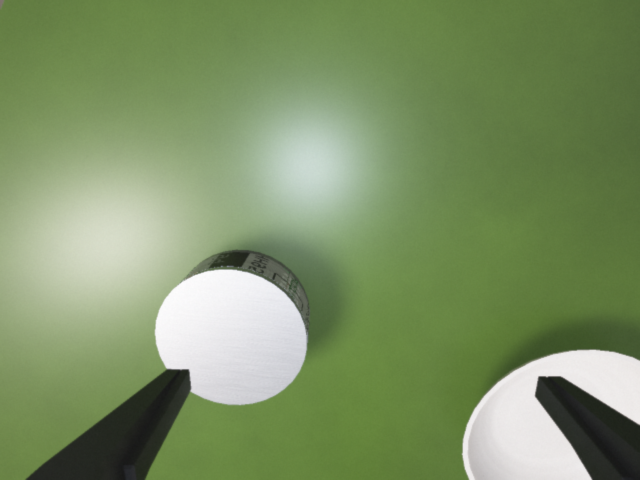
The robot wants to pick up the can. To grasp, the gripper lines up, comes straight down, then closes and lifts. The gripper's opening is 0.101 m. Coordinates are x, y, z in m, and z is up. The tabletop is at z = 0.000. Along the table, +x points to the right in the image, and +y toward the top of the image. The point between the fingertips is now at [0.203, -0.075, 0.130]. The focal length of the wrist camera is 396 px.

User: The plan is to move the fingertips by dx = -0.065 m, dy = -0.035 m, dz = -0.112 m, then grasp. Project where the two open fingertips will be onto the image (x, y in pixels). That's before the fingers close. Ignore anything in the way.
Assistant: [152, 311] and [321, 314]

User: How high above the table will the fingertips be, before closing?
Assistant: 0.018 m

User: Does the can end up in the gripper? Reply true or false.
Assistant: true
